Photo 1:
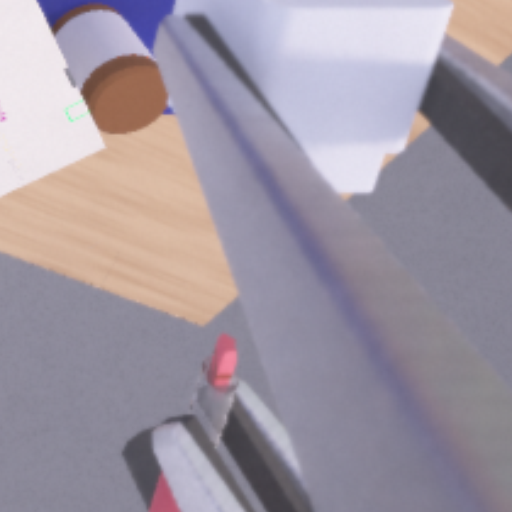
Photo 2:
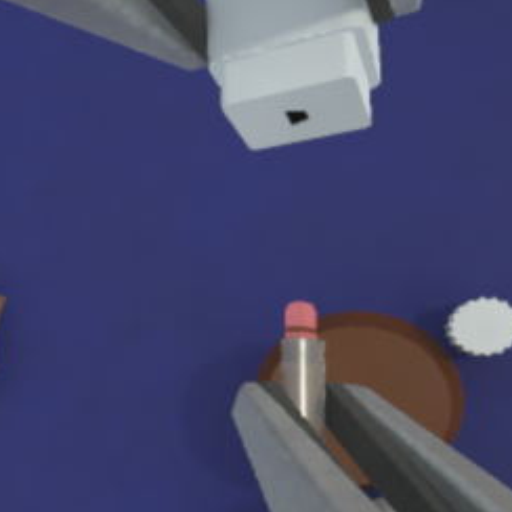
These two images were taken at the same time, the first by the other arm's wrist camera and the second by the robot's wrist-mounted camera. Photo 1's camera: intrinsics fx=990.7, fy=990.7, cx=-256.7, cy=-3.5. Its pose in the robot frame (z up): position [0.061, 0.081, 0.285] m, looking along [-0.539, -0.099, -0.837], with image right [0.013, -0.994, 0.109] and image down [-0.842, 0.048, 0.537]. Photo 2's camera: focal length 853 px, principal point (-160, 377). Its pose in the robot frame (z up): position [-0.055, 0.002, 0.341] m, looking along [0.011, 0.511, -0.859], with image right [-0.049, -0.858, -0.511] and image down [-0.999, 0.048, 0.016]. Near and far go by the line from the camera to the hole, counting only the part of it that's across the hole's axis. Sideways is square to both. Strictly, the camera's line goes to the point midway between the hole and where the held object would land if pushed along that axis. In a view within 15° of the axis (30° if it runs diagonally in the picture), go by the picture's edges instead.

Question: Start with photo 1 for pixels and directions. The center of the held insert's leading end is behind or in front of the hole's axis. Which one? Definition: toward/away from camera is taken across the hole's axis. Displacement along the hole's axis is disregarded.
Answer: in front
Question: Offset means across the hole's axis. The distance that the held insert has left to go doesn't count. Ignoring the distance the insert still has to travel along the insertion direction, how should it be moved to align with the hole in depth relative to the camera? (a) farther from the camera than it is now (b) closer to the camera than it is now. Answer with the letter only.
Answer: a
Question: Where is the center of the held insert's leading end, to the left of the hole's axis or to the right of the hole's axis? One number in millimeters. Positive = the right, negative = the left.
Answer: 2.5
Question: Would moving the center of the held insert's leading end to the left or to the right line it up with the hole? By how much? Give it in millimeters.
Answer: 2.5 mm left
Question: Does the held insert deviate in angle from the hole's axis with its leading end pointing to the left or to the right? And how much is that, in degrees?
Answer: 2 degrees right
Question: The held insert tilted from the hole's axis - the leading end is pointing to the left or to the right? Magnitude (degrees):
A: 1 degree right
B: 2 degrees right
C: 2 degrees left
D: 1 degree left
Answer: B
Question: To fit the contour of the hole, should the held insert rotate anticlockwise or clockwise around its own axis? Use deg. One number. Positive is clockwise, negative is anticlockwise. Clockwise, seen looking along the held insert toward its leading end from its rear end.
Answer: 21
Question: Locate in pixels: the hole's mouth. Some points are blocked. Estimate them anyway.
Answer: (262, 142)
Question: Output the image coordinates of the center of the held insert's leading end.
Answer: (230, 343)
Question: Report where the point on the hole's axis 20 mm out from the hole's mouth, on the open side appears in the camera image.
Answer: (228, 269)
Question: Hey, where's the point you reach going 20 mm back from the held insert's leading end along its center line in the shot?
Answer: (194, 451)
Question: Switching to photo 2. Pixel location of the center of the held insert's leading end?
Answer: (302, 303)
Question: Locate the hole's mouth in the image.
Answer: (297, 116)
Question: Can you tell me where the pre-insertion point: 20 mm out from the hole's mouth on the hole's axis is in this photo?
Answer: (304, 250)
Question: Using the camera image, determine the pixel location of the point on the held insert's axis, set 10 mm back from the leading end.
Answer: (303, 376)
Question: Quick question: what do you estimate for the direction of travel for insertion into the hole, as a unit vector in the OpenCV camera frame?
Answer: [0.01, -0.99, 0.11]
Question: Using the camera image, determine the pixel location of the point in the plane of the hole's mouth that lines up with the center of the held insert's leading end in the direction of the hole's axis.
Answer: (292, 105)
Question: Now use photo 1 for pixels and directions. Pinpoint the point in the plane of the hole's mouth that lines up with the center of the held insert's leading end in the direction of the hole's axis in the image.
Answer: (281, 163)
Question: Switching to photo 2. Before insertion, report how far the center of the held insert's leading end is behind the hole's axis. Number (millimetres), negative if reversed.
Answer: -4.5
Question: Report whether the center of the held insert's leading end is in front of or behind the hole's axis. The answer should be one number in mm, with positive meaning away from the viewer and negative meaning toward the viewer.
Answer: -4.5
